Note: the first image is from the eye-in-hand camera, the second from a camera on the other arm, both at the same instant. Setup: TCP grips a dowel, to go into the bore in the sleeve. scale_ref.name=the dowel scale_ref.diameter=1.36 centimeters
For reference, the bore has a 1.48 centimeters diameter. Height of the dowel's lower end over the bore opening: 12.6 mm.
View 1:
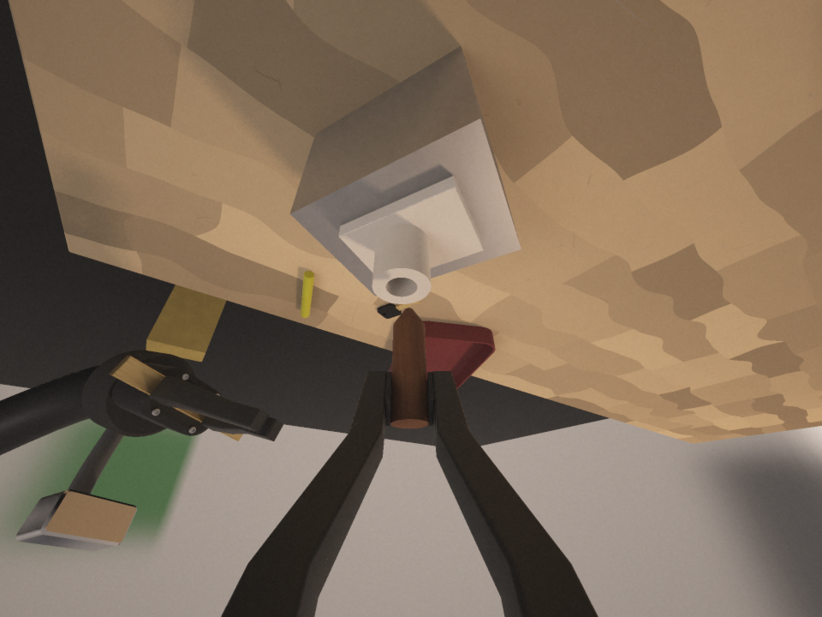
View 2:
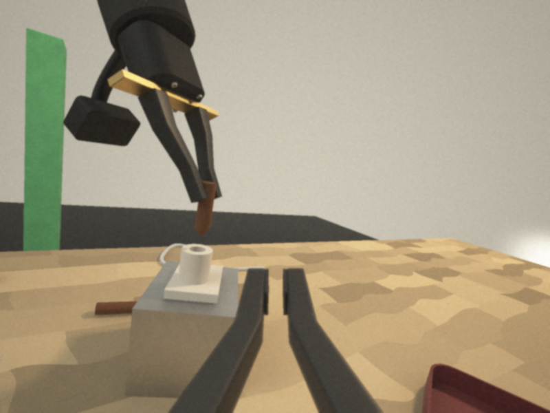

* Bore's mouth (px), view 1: (401, 287)
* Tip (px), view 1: (408, 310)
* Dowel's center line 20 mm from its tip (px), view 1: (409, 350)
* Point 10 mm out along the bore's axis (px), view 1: (401, 305)
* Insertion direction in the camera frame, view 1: [0.00, -0.83, 0.56]
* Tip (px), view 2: (201, 235)
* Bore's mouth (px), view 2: (197, 249)
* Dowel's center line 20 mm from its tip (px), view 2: (204, 214)
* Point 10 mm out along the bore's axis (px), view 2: (198, 238)
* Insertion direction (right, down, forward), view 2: [-0.17, 0.97, 0.17]
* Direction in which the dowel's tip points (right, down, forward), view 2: [-0.17, 0.97, 0.17]
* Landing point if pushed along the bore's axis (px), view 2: (199, 248)
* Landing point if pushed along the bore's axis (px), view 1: (408, 287)

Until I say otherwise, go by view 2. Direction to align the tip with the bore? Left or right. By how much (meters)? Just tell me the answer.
0.002 m left

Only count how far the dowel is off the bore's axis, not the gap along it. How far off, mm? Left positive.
-2 mm

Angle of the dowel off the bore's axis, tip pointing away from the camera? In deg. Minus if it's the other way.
0

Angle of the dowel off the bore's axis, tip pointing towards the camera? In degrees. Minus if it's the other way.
0

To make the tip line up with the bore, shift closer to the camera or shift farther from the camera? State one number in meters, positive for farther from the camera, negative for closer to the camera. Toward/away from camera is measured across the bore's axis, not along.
-0.003

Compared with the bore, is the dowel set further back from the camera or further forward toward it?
Further back

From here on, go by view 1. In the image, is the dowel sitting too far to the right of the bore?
Yes
